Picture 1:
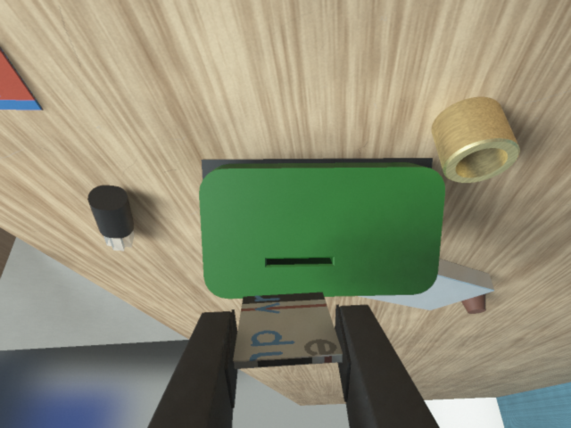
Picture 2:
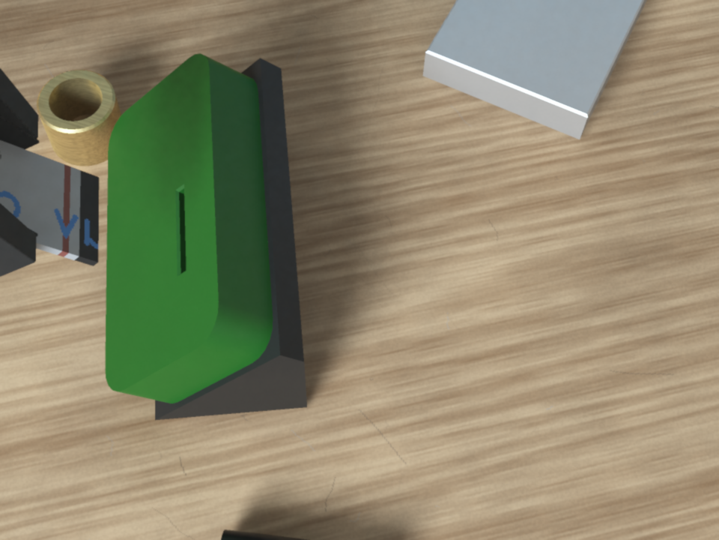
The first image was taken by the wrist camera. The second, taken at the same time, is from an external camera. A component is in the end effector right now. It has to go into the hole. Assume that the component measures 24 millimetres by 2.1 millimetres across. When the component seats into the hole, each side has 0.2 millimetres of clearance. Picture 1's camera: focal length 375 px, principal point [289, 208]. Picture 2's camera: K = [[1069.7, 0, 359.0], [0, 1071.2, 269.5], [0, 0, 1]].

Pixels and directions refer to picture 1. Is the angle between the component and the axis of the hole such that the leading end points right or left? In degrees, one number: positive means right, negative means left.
-1
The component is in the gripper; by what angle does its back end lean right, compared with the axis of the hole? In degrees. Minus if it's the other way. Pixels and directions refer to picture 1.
+1
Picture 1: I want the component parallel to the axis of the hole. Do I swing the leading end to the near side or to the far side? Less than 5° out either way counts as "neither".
neither
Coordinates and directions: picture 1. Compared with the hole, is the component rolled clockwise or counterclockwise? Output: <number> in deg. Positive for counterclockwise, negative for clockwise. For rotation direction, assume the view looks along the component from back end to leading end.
+2
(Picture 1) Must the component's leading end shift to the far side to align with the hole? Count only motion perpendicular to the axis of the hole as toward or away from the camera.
No
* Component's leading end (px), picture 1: [283, 297]
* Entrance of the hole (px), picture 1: [299, 261]
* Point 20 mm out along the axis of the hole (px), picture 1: [304, 284]
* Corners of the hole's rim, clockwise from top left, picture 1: [266, 259], [333, 258], [332, 264], [266, 265]
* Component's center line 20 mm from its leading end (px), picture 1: [286, 332]
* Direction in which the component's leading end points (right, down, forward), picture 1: [-0.05, -0.21, 0.98]
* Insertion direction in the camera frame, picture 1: [-0.04, -0.22, 0.97]
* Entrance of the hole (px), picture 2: [180, 229]
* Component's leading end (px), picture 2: [96, 220]
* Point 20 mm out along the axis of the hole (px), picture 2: [114, 206]
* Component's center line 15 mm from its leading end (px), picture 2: [39, 201]
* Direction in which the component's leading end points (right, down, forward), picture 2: [0.71, 0.27, 0.65]
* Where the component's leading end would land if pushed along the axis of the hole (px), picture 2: [184, 250]
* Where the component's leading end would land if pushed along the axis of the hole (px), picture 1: [281, 265]
